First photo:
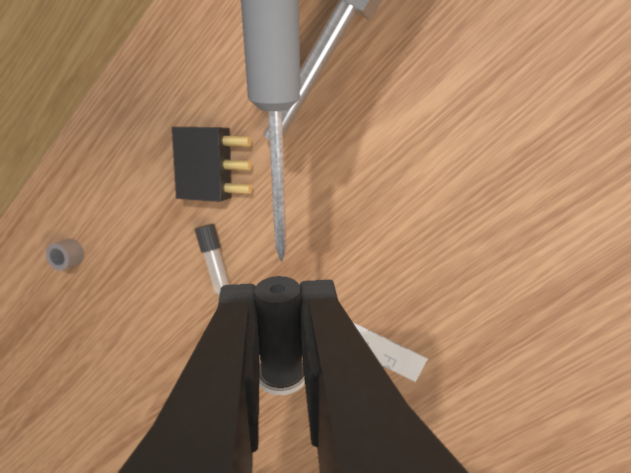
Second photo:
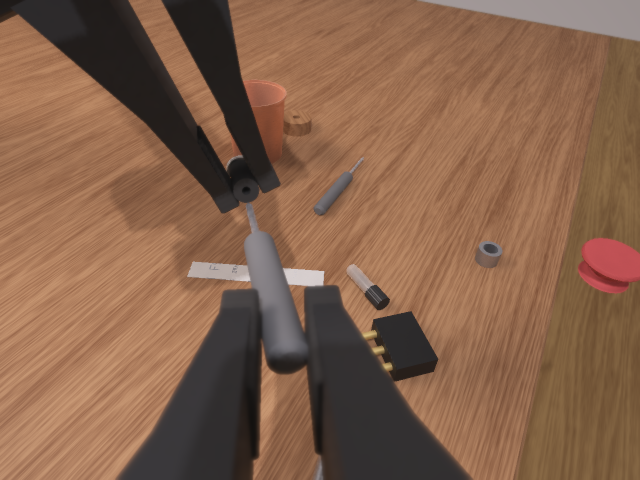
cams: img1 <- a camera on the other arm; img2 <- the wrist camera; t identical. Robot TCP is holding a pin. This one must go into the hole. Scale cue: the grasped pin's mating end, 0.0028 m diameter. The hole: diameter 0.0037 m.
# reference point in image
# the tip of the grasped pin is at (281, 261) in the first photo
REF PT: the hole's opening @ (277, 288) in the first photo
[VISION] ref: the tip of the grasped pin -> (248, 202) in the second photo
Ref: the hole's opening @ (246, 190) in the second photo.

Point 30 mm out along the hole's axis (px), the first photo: (271, 171)
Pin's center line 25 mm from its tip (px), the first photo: (277, 162)
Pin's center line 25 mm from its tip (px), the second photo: (254, 228)
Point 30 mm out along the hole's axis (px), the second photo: (254, 219)
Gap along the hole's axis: 0.58 cm
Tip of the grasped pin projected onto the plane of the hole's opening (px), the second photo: (246, 197)
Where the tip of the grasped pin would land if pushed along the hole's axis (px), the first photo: (282, 281)
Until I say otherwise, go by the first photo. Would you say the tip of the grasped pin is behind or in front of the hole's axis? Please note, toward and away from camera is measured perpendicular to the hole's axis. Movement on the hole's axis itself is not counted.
Behind
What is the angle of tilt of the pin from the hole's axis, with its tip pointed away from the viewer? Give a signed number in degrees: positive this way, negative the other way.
0.0
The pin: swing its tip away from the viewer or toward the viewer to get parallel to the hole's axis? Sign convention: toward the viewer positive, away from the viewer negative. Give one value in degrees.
0.0
